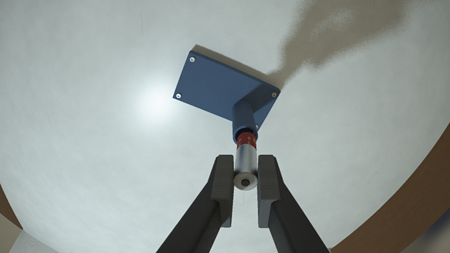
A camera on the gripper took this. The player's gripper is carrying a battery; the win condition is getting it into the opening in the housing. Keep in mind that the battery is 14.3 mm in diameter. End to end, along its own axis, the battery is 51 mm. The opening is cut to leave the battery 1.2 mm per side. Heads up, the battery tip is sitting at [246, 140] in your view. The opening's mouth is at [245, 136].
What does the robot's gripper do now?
Swing the battery's tail end 4 degrees right and 5 degrees to the far side, pivoting on its tip. Then push it straight in.
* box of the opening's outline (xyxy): [234, 127, 255, 145]
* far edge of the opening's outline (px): [246, 145]
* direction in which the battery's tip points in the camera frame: [0.10, -0.44, 0.89]
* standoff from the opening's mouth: 5 mm
